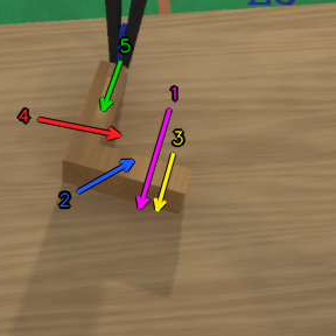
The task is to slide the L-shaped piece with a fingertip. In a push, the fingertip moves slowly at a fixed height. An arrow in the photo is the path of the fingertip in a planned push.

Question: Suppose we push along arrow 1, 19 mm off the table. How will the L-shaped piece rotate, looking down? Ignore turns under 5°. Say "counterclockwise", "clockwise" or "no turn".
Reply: clockwise
